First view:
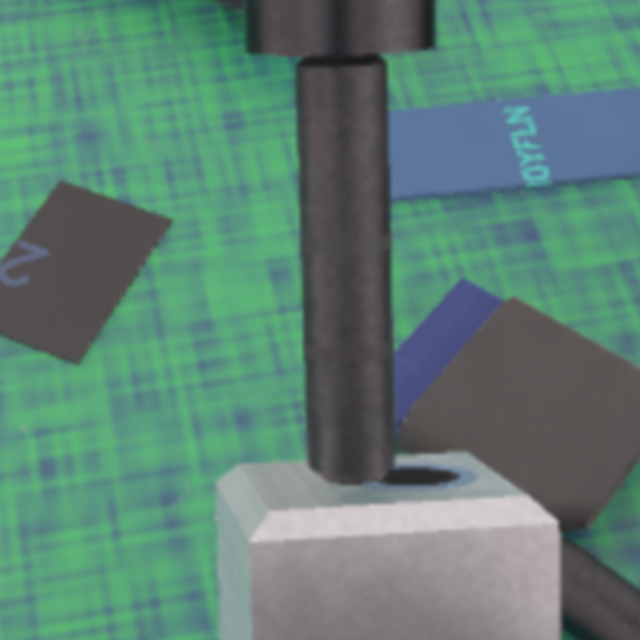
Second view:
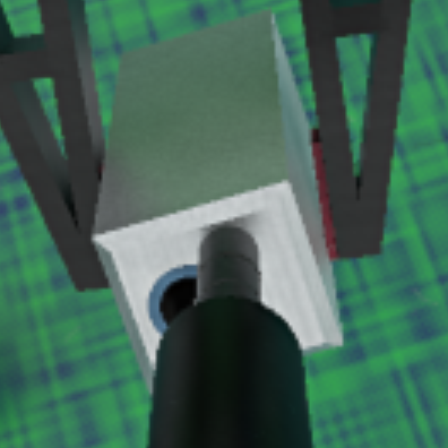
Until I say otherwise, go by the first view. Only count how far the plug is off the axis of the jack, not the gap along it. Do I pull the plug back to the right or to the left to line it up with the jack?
right
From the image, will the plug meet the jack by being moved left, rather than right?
No
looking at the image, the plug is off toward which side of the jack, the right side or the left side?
the left side
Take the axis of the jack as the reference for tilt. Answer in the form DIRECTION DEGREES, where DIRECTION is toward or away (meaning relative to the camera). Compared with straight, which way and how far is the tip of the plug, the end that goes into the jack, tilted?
away 6
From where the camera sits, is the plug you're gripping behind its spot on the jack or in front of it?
In front
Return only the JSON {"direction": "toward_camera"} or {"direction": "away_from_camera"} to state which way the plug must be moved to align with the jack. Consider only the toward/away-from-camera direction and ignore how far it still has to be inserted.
{"direction": "away_from_camera"}
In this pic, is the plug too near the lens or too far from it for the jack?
Too near
